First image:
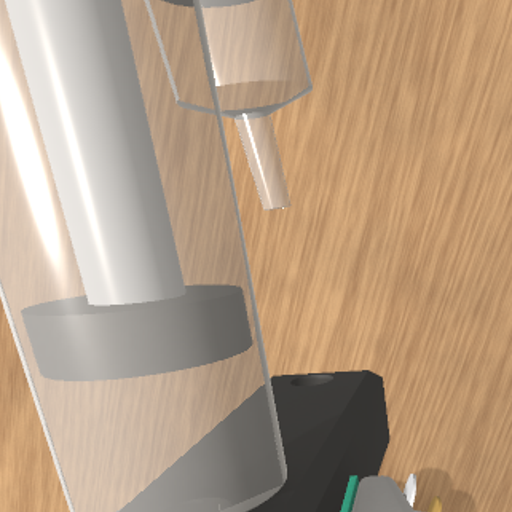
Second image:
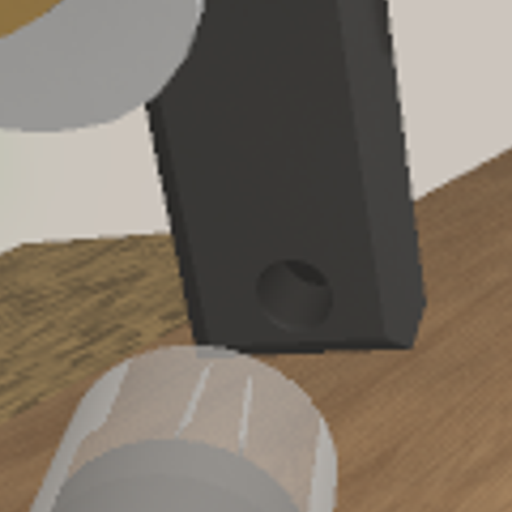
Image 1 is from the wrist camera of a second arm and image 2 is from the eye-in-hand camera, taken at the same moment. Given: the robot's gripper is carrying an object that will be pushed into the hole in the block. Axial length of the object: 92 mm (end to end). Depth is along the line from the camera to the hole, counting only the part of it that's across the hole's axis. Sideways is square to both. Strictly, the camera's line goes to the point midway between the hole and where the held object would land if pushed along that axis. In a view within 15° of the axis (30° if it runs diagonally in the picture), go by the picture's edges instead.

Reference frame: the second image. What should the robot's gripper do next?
Swing the object's rear end 5.2 degrees to the left and 3.9 degrees away from the viewer, pivoting on its tip. Move the object 1.9 mm to the right and 3.1 mm away from the viewer. Then push it straight in.
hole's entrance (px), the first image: [312, 380]
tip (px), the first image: [277, 208]
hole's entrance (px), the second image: [294, 295]
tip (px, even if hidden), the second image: [225, 384]
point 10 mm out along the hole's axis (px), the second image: [277, 329]
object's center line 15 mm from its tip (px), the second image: [207, 451]
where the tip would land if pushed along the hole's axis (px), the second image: [290, 264]
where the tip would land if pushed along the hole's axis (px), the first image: [306, 385]
